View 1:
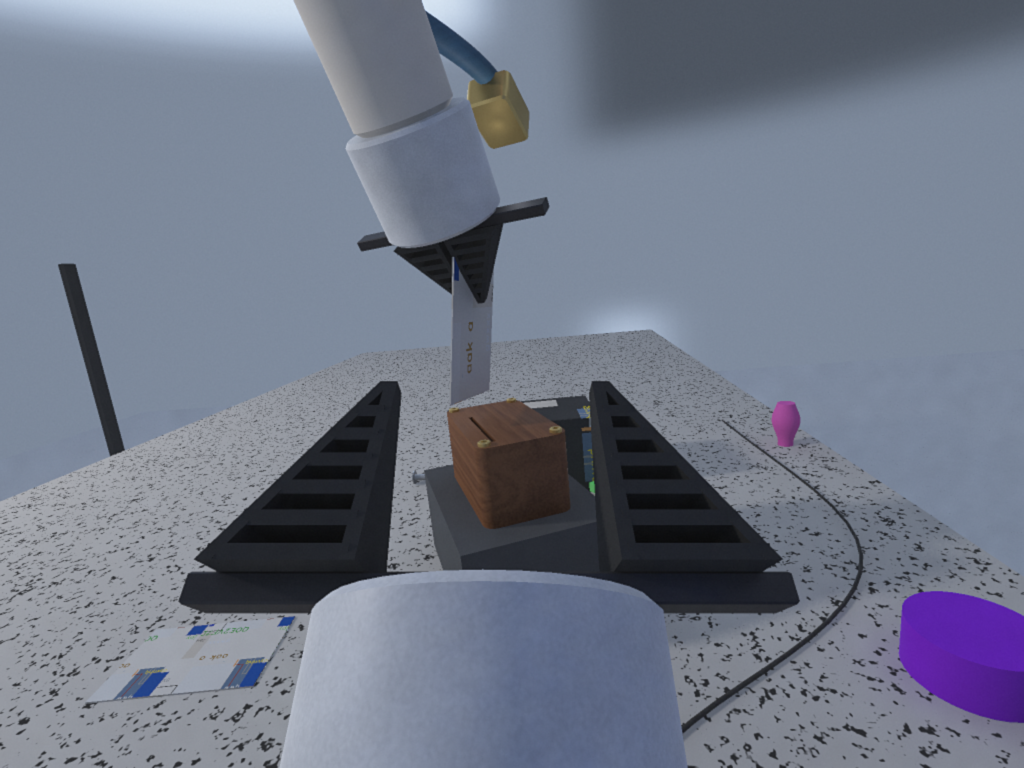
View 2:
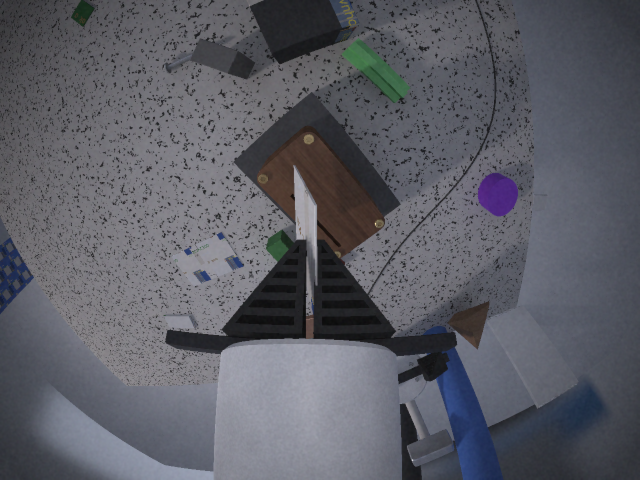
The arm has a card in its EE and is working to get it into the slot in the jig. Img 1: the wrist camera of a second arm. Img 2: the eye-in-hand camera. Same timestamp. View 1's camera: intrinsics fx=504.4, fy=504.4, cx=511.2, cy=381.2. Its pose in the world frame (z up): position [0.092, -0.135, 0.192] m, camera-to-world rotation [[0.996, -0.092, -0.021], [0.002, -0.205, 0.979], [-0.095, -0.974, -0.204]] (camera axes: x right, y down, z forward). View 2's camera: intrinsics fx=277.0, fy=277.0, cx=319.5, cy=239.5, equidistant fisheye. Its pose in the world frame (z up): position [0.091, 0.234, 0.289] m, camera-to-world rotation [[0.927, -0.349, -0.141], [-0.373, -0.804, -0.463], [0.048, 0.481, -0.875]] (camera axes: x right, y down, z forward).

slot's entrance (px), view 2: (317, 221)
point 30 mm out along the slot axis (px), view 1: (475, 378)
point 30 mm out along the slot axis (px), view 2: (318, 241)
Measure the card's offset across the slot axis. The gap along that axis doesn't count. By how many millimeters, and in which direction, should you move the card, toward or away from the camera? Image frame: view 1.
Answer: 23 mm toward the camera
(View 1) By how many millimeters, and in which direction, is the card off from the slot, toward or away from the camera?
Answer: 23 mm away from the camera
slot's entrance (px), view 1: (481, 428)
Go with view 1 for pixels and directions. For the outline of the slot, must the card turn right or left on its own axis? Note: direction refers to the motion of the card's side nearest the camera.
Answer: right
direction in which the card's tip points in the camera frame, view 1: [-0.04, 0.98, 0.19]
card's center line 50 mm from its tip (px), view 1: (473, 317)
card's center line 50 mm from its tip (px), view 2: (304, 235)
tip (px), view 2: (295, 205)
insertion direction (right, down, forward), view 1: [0.09, 0.97, 0.20]
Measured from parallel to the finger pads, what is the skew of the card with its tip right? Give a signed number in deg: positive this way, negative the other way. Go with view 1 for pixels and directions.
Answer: -10
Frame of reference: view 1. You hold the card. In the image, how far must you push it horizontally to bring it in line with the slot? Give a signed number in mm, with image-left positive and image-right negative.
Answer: -4 mm
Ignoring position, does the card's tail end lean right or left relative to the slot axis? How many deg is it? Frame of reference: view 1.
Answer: right, 8 deg
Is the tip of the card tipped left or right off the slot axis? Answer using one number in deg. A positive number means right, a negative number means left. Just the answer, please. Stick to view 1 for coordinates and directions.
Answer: -8
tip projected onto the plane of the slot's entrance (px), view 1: (473, 418)
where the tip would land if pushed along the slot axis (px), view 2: (296, 198)
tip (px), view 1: (470, 397)
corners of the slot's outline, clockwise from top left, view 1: (468, 417), (472, 416), (496, 441), (491, 441)
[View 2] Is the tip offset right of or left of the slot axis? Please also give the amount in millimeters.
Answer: left, 15 mm
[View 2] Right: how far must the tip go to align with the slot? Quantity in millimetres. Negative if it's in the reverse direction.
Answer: 15
